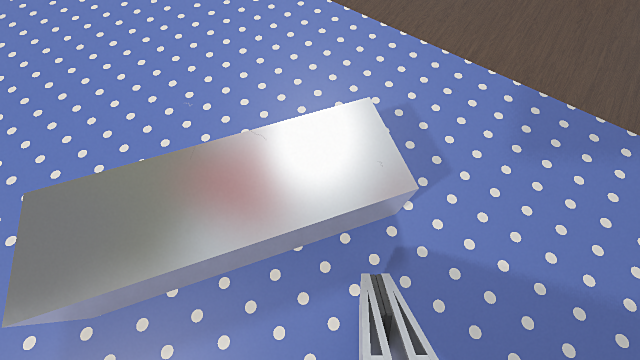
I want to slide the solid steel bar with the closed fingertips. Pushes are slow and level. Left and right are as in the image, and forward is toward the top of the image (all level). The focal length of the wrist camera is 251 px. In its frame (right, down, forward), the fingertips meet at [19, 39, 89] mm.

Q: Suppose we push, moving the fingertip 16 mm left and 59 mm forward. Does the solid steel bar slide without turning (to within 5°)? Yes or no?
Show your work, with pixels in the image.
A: The push goes from [373, 290] to [326, 147].
In the image, it goes mostly up.
The center of mass is at [234, 204].
The push's line passes right of the center of mass.
Pushing up, right of the center of mass, turns it counterclockwise.
Answer: No
